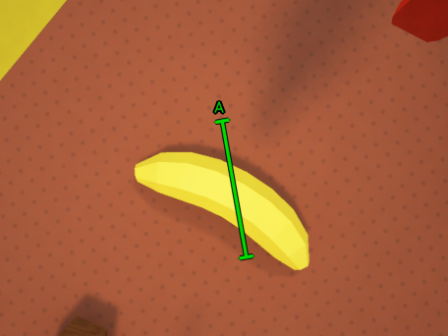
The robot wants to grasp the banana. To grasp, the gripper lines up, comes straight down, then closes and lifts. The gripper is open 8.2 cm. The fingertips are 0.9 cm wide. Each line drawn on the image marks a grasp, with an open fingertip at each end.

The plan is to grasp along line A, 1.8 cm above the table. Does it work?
No.
